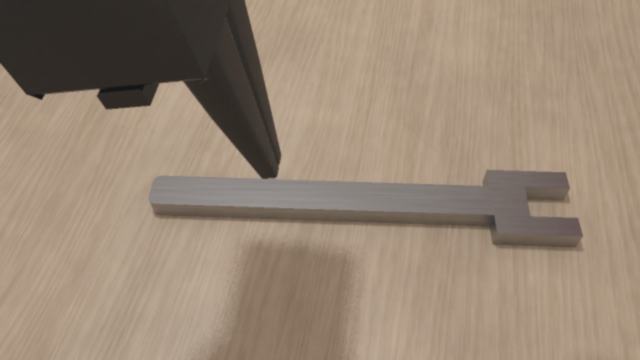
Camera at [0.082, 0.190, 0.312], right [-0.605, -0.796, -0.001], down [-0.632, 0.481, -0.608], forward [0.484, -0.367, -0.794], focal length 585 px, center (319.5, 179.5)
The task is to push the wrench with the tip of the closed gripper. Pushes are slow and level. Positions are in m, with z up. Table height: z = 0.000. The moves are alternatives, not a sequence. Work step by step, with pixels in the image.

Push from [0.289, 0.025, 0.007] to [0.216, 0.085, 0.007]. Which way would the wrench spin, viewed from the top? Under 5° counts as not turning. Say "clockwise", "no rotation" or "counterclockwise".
Center of mass: [379, 202]
Path: [329, 143] to [324, 264]
Looking along the push, its line passes 0.033 m right of the center of mass.
Pushing on the right turns it counterclockwise.
Answer: counterclockwise

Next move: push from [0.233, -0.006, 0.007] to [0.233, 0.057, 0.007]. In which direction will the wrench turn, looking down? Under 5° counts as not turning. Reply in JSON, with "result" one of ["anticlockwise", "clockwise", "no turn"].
Center of mass: [379, 202]
Path: [417, 173] to [342, 221]
Looking along the push, its line passes 0.002 m right of the center of mass.
That leaves almost no lever to turn it.
Answer: {"result": "no turn"}

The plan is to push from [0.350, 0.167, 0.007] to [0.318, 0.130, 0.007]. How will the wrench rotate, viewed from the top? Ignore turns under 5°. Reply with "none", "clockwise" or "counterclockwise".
Center of mass: [379, 202]
Path: [98, 187] to [172, 191]
The line of the push goes through the center of mass.
That leaves almost no lever to turn it.
Answer: none

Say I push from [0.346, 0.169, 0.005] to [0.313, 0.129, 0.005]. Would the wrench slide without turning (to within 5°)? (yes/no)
Center of mass: [379, 202]
Path: [100, 194] to [178, 197]
The line of the push goes through the center of mass.
That leaves almost no lever to turn it.
Answer: yes
